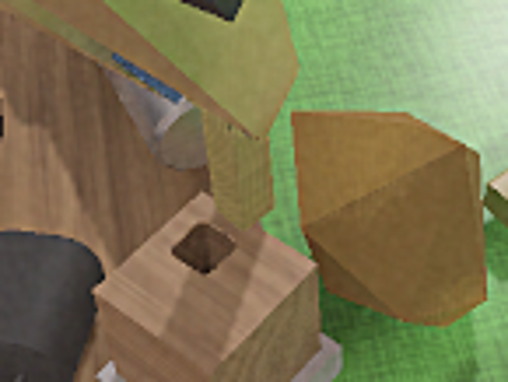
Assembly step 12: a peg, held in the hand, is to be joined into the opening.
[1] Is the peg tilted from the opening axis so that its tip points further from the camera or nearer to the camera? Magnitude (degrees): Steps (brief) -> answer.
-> If it were straight, the peg would be seen about 40° from end-on
It's seen about 40° from end-on
Its back end leans 40 - 40 = 0°
Final answer: 0 deg

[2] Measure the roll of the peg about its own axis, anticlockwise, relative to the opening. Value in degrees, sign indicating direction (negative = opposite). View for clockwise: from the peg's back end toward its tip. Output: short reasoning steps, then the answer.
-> Across its tip, its midline runs from [227, 219] to [262, 193]
Matched to the opening, that would run from [229, 220] to [260, 191]
So it's rolled about 7° clockwise
Final answer: -7

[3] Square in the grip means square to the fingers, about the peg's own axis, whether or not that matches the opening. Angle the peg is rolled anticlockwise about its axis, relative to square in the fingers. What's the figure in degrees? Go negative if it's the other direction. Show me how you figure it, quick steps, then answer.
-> Across its tip, its midline runs from [227, 219] to [262, 193]
Square in the fingers, that would run from [231, 222] to [257, 190]
So it's rolled about 14° clockwise
Final answer: -14

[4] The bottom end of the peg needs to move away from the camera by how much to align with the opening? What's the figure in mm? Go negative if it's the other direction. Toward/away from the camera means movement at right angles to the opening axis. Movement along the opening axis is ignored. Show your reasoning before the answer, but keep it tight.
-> Tip at [245, 206], opening at [203, 247]
Gap along the axis ≈ 0.9 mm
Pushed straight in, it lands at [245, 208]
Its miss has a component of 32.0 px further from the camera
Scale that way ≈ 3.32 px/mm
Offset = 32.0 / 3.32 = 9.6 mm
Final answer: -9.6

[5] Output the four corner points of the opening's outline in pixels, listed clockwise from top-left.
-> [167, 251], [201, 219], [239, 243], [205, 276]

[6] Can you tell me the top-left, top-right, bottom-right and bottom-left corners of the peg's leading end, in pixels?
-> [212, 206], [246, 181], [278, 205], [243, 232]

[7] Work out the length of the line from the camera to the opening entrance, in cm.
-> 27.6 cm

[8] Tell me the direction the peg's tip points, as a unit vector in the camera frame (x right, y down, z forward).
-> [0.04, 0.71, 0.70]

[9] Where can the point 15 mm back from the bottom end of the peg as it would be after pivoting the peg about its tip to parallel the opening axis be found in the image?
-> [240, 164]
